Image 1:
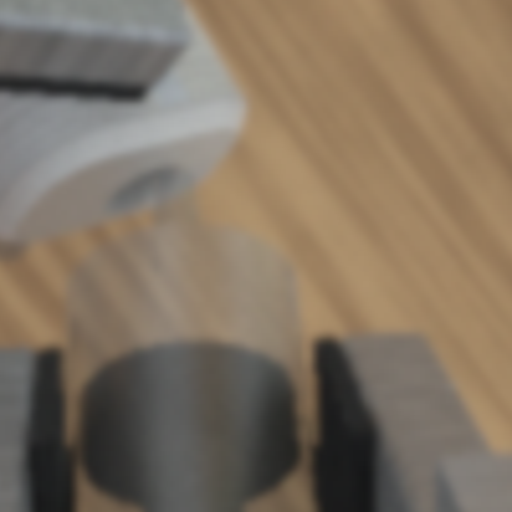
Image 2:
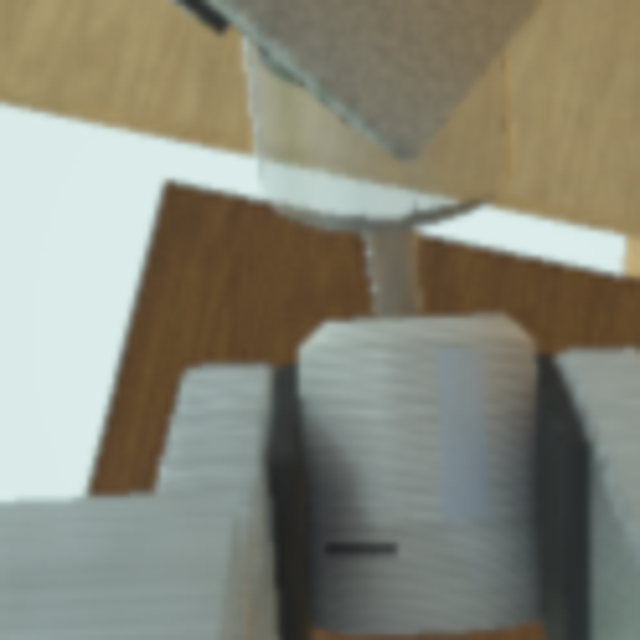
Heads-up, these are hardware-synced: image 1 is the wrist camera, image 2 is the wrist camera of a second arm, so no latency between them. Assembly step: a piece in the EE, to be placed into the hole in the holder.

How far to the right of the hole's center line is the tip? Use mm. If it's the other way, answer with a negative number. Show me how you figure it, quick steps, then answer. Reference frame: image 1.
Tip at (174, 178), hole at (141, 190)
Gap along the axis ≈ 1.1 mm
Pushed straight in, it lands at (169, 169)
Its miss has a component of 34.6 px right
Scale that way ≈ 10.51 px/mm
Offset = 34.6 / 10.51 = 3.3 mm
Answer: 3.3
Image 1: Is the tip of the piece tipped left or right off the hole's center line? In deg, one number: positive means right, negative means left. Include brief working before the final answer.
Tip at (174, 178)
30 mm back along its center line: (190, 453)
If it were straight, that would be at (335, 450)
The difference has a component of 123.1 px left
At about 11.35 px/mm, that's 123.1 / 11.35 = 10.8 mm
Its back end leans asin(10.8 / 30) = 21° that way, so its tip points right
Answer: 21
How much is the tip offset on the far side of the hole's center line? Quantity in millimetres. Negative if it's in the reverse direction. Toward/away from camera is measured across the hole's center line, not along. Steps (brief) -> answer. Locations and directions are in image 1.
Image 1: tip at (174, 178), hole at (141, 190)
Image 2: tip at (397, 310), hole at (435, 321)
Let g be the gap along the axis, d the offset away from image 1's camera, and s the offset to the right in image 1
s ≈ 3.3 mm
In image 1 it looks 0.7 mm out along the axis: 0.95 g + 0.31 d = 0.7
In image 2 it looks -3.2 mm across the axis (right is positive): 0.72 d - 0.69 s = -3.2
Solving: g = 1.2 mm, d = -1.3 mm
Answer: -1.3
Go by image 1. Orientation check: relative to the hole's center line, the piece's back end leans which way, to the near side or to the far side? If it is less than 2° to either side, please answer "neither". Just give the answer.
near side
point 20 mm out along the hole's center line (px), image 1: (244, 367)
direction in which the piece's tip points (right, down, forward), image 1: [-0.04, -0.82, 0.57]
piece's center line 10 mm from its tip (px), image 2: (389, 207)
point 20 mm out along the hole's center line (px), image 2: (425, 89)
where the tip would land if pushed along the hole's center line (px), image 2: (398, 323)
